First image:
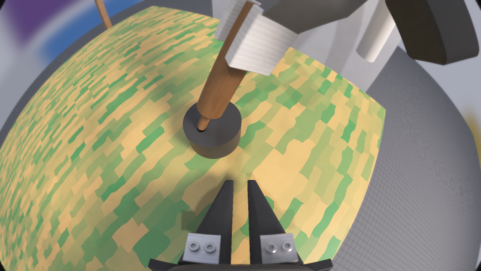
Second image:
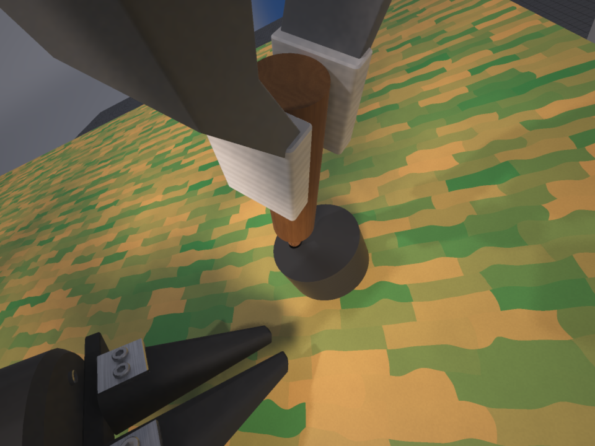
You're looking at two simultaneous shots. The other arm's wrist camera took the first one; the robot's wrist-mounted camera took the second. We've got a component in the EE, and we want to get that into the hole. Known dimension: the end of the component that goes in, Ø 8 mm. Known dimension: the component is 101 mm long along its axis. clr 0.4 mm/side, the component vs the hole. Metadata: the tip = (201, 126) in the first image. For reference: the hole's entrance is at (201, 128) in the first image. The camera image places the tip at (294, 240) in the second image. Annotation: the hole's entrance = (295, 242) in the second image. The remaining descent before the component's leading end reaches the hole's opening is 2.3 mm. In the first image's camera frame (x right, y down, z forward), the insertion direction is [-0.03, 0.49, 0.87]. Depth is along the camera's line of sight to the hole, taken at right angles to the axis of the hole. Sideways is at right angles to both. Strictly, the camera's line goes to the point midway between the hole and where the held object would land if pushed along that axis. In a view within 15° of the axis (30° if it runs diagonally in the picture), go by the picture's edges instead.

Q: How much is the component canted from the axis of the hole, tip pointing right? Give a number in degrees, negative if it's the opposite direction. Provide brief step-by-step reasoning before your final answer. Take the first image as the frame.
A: Tip at (201, 126)
50 mm back along its center line: (223, 80)
If it were straight, that would be at (188, 82)
The difference has a component of 35.1 px right
At about 1.6 px/mm, that's 35.1 / 1.6 = 21.9 mm
Its top leans asin(21.9 / 50) = 26° that way, so its tip points left
=> -26
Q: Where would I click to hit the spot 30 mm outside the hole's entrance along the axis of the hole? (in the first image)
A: (194, 105)
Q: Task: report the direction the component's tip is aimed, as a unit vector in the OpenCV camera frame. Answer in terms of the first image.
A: [-0.44, 0.55, 0.70]
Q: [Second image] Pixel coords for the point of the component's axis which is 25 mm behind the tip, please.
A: (293, 221)
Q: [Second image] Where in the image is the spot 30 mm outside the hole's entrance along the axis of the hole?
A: (272, 211)
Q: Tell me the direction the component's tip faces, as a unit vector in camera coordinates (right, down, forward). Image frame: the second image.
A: [0.01, 0.43, 0.90]
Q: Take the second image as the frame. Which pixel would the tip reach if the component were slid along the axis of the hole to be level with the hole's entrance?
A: (296, 242)
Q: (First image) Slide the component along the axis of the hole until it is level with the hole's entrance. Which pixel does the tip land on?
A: (201, 127)
